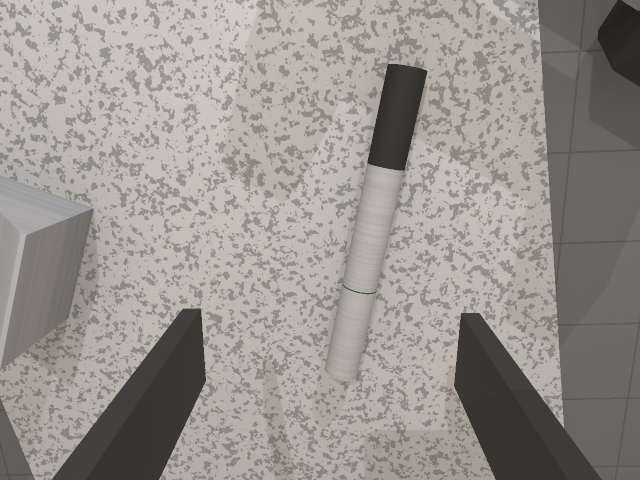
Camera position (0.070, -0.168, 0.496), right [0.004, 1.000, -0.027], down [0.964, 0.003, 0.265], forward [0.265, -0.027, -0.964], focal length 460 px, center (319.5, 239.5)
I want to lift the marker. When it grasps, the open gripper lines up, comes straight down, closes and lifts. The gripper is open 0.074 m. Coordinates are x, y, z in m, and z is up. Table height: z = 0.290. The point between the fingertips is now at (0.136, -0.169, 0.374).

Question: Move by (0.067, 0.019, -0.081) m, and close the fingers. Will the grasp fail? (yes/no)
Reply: yes

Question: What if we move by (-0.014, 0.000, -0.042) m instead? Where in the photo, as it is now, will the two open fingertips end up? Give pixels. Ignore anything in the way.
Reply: (232, 255) and (429, 258)

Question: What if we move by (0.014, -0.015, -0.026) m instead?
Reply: (184, 343) and (391, 347)

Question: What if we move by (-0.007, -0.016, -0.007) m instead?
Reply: (157, 311) and (400, 315)

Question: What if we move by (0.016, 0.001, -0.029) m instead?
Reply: (232, 346) and (436, 350)
